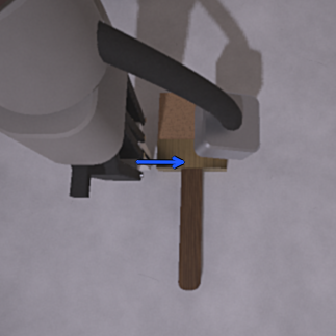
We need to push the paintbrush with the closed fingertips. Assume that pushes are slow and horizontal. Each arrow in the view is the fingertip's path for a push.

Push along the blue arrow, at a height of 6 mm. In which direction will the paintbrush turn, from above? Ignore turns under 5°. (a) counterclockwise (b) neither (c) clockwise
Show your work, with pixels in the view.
The push goes from (137, 162) to (182, 162).
In the view, it goes mostly right.
The center of mass is at (192, 163).
The push's line passes through the center of mass.
Pushing right, through the center of mass, slides it with almost no turn.
Answer: b
